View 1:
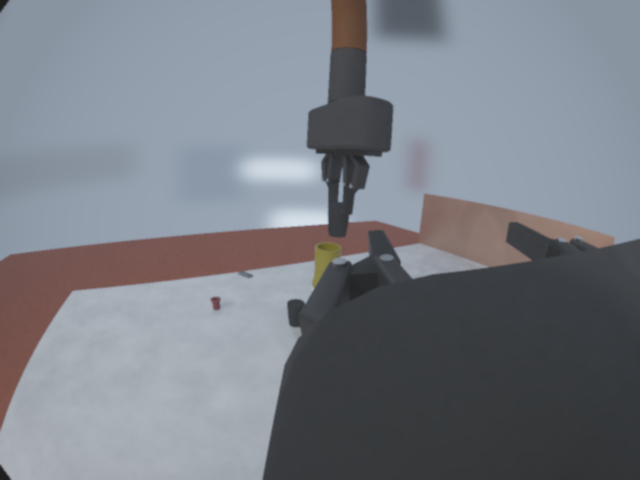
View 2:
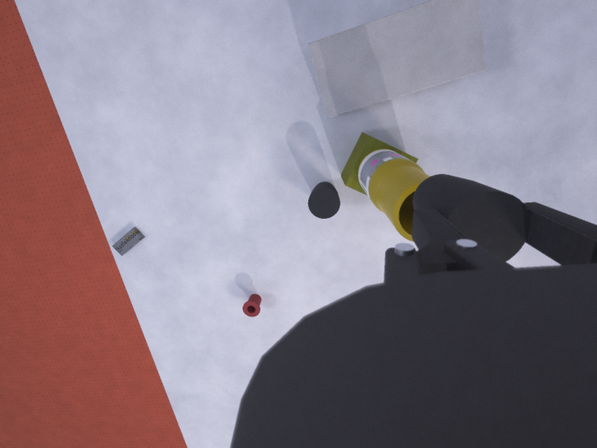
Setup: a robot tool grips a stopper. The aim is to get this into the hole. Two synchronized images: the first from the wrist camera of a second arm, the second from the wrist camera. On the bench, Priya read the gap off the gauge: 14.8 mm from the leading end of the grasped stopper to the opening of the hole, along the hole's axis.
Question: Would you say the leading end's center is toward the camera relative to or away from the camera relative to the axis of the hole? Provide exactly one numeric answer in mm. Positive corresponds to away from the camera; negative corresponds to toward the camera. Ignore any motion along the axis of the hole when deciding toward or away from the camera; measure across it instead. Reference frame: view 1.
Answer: 6.5
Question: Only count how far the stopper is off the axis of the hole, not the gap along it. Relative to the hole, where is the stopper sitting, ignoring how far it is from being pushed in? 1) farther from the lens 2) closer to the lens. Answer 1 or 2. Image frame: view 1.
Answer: 1
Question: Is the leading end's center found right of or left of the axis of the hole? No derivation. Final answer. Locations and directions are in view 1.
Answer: Right
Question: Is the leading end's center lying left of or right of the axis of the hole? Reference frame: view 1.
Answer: Right
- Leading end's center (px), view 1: (337,234)
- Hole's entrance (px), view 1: (328,246)
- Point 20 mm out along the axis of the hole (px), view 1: (329,231)
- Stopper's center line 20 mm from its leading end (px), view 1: (338,219)
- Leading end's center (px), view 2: (438,198)
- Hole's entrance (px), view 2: (425,213)
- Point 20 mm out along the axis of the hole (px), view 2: (441,227)
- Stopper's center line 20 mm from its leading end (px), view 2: (458,213)
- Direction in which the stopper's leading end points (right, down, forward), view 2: [0.03, -0.36, 0.93]
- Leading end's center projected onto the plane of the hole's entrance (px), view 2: (426,190)
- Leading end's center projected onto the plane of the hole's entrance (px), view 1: (336,245)
